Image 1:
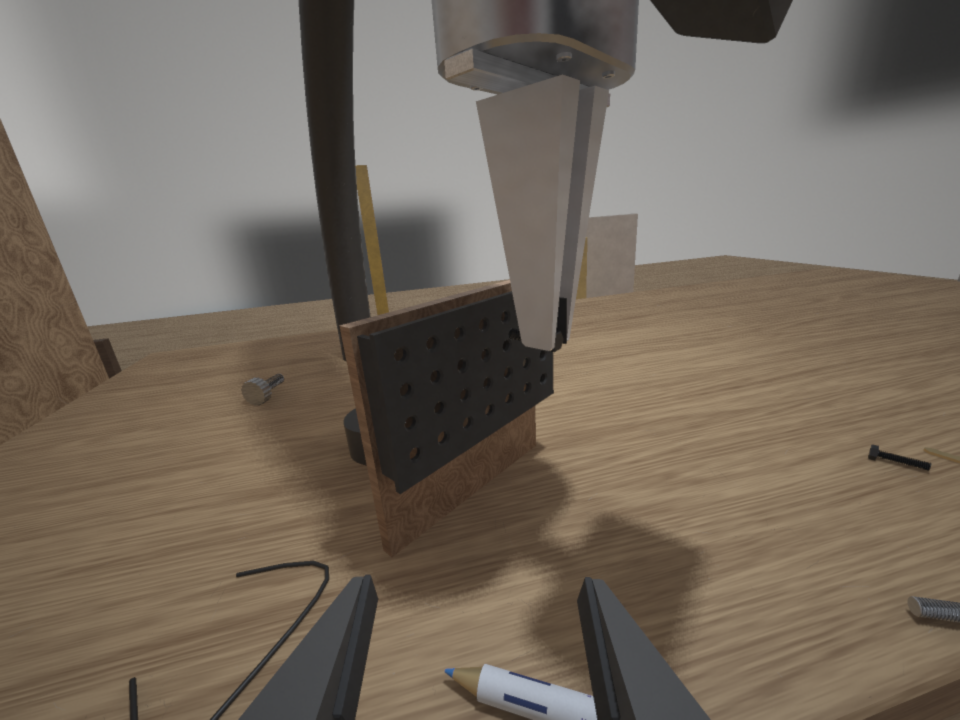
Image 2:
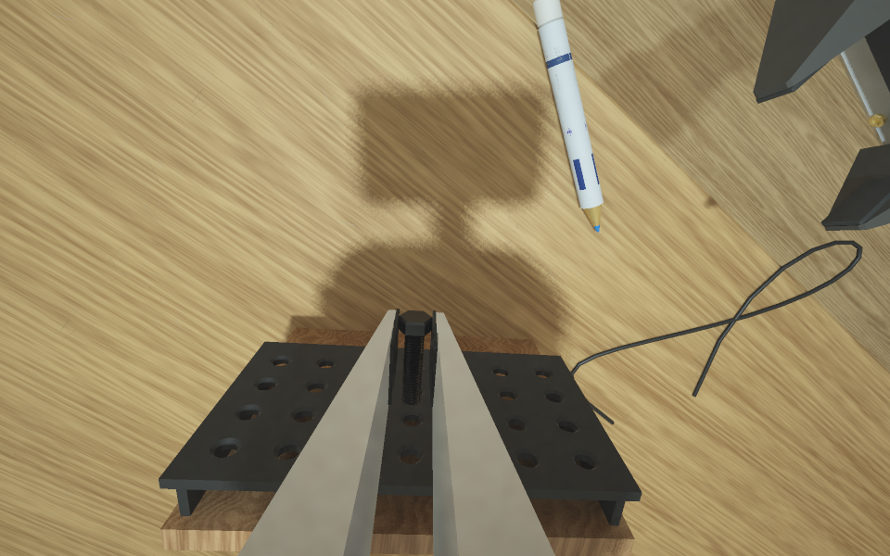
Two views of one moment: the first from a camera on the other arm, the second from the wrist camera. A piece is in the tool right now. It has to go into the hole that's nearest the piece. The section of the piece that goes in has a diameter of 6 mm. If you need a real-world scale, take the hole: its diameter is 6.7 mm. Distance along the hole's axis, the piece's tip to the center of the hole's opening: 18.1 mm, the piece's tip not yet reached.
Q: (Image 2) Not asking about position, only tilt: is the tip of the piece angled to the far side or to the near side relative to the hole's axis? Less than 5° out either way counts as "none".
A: none

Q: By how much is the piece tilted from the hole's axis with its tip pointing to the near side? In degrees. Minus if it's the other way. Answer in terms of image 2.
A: 0.0

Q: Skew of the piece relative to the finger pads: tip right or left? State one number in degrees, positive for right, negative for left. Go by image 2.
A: 0.0

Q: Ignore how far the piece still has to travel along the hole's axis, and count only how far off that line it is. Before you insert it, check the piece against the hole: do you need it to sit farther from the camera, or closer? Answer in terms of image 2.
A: Closer

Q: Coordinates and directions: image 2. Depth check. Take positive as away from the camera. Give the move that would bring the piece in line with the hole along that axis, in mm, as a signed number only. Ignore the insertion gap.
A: -2.5
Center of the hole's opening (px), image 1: (484, 325)
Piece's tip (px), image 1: (511, 333)
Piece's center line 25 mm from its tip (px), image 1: (551, 340)
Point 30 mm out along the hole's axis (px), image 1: (528, 332)
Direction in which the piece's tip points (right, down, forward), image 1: [-0.74, -0.18, 0.64]
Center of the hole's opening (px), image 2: (410, 453)
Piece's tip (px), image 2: (410, 400)
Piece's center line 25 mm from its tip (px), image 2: (415, 328)
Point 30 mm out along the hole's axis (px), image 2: (415, 372)
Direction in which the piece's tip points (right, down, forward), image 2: [-0.08, 0.94, 0.32]
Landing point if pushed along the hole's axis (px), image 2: (408, 448)
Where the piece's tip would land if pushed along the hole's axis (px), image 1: (485, 328)

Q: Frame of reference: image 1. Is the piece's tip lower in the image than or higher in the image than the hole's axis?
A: Lower

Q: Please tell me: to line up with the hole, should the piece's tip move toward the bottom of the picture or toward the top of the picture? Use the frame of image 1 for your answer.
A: Up

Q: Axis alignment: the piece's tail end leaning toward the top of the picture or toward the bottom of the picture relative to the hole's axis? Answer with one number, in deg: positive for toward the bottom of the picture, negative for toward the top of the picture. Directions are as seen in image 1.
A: 0.0
